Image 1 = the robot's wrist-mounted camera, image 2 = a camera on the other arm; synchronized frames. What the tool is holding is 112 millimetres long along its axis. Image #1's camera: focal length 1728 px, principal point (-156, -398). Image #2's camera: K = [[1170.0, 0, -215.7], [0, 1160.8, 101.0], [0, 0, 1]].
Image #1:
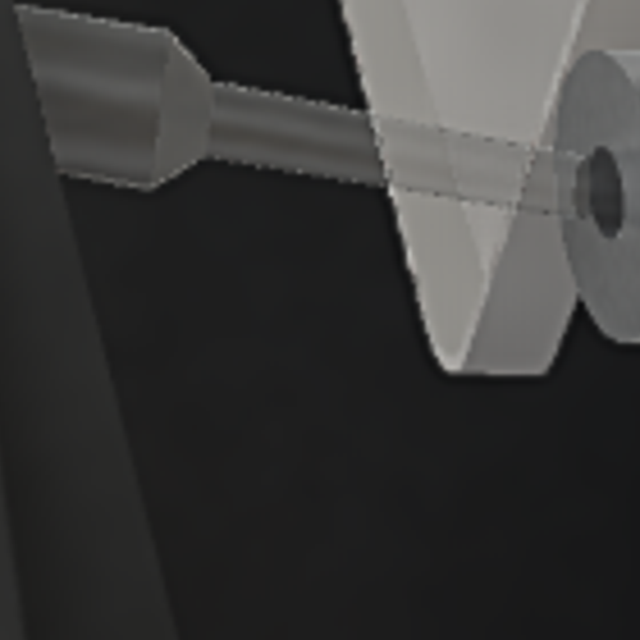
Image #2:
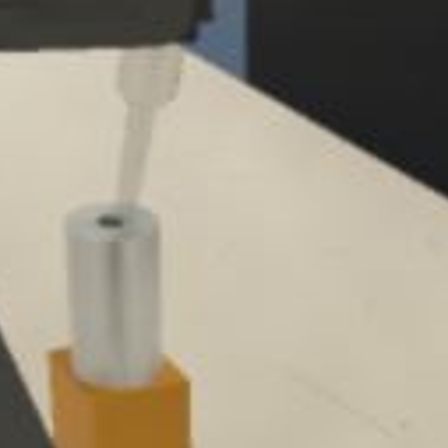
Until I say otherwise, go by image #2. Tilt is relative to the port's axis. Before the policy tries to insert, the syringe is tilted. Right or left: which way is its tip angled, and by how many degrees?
Left, 10 degrees

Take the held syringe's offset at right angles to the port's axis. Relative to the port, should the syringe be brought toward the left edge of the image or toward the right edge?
It should be brought toward the left edge.

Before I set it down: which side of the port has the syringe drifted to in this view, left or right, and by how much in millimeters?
Right, 2.1 millimeters

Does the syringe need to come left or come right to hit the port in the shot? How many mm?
Left, 2.1 mm

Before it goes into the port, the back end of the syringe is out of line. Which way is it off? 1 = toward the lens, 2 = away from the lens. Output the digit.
1

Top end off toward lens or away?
toward
